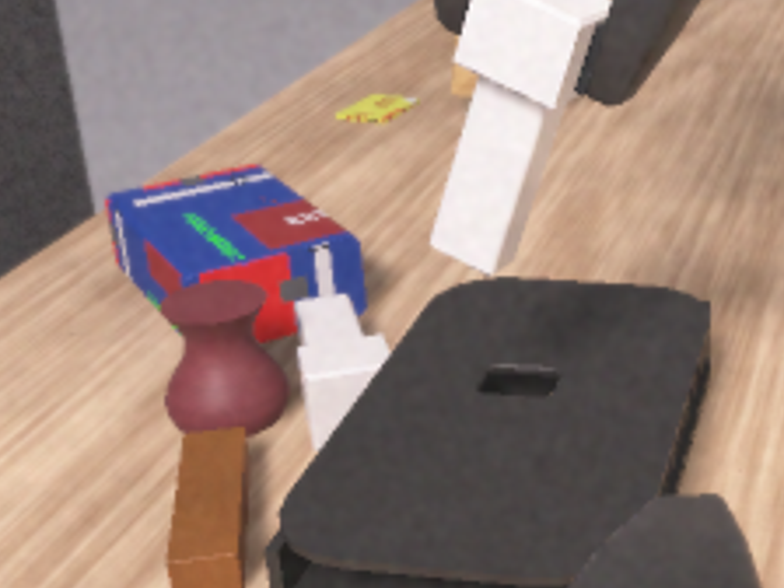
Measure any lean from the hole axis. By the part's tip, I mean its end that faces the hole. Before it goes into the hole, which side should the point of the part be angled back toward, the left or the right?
It should be angled back toward the right.

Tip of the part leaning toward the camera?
No

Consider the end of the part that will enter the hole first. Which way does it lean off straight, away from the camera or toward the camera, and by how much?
Away from the camera, 5°

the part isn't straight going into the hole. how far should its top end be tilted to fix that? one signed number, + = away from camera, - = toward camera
+5°

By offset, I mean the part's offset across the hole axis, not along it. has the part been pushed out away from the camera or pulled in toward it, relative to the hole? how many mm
pulled in toward the camera, 28.8 mm

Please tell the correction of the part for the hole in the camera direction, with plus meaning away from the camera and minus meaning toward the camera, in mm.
+28.8 mm

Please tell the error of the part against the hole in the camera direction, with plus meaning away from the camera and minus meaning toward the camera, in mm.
-28.8 mm

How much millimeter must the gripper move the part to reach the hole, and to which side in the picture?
9.0 mm to the right

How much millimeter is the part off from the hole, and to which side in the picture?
9.0 mm to the left

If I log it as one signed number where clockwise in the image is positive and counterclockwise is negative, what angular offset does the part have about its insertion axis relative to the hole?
12°

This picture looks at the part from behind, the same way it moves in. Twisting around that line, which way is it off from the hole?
Clockwise.

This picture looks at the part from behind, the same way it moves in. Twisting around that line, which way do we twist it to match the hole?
Counterclockwise.
